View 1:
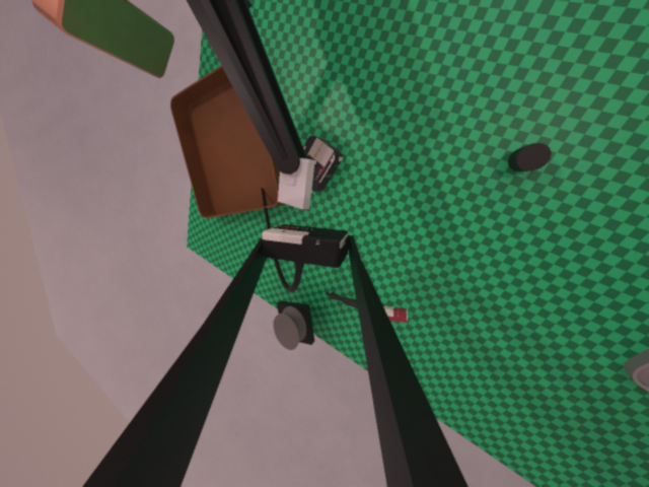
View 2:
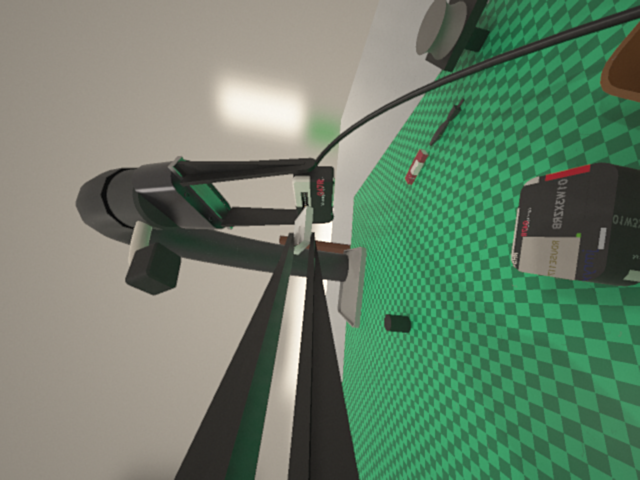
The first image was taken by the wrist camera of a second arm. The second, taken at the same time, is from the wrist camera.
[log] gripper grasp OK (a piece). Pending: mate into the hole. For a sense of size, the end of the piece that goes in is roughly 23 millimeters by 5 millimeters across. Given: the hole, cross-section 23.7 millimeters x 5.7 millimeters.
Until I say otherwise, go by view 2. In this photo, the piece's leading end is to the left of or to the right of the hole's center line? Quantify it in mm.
0 mm

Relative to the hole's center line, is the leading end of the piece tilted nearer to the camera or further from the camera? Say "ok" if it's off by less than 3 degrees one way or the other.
Nearer

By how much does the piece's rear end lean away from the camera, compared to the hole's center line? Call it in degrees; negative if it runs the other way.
6

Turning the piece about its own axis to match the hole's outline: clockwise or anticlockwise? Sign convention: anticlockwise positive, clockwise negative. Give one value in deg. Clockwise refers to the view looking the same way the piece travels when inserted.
26

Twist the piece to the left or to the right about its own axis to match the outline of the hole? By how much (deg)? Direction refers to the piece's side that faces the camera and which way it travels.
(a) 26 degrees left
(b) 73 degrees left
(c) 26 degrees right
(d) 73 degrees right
a

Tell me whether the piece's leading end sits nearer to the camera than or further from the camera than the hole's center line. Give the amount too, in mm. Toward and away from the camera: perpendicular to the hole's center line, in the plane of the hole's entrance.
Nearer, 5 mm

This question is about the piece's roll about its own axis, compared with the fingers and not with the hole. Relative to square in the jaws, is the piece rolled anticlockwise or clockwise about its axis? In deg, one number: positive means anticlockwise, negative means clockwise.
-26
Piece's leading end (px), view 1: (292, 205)
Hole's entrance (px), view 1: (300, 233)
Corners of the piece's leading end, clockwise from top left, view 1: (277, 201), (284, 201), (309, 209), (302, 209)
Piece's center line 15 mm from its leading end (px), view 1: (295, 179)
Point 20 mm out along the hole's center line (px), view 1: (300, 199)
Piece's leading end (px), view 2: (303, 214)
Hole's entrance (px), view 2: (305, 202)
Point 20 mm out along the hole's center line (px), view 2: (303, 222)
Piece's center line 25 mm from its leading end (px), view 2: (300, 245)
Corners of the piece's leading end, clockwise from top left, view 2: (306, 205), (313, 207), (301, 222), (295, 221)
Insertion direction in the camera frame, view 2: [0.01, -0.84, 0.54]
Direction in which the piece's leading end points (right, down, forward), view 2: [0.04, -0.89, 0.45]
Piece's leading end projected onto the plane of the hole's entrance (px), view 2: (304, 198)
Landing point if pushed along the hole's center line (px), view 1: (292, 232)
